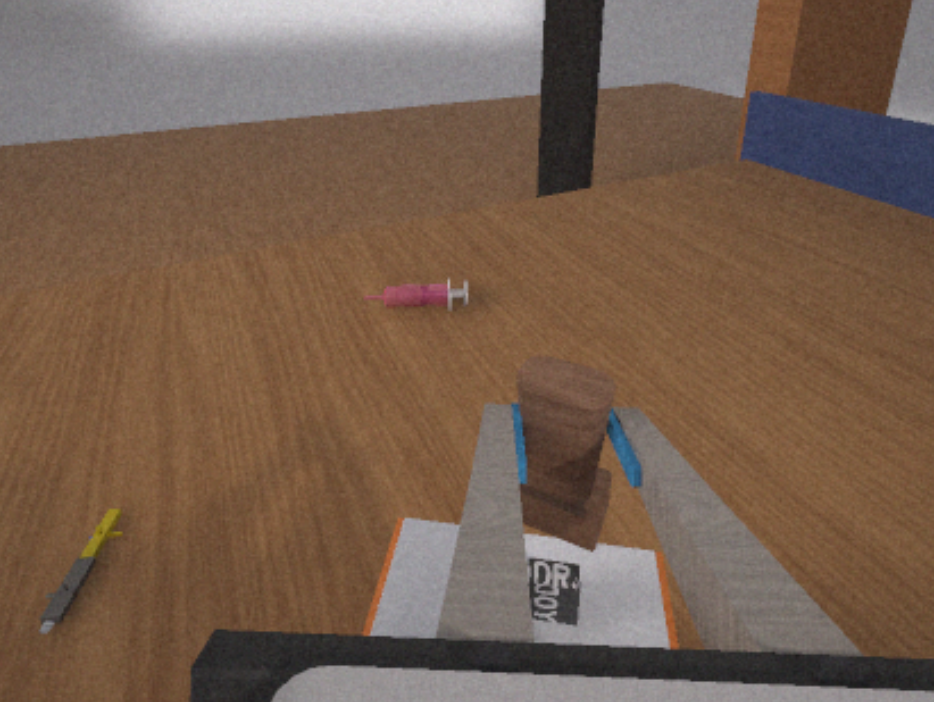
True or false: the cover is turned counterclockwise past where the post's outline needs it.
False

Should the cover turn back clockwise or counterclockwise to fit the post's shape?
counterclockwise

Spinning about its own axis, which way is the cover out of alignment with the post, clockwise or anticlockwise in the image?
It's out clockwise.

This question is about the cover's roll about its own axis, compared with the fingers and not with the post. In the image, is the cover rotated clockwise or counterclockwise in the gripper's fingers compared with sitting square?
clockwise

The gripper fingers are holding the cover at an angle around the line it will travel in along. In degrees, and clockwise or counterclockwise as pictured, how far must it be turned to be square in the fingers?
23.5 degrees, counterclockwise

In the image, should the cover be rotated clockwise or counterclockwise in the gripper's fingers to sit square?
counterclockwise
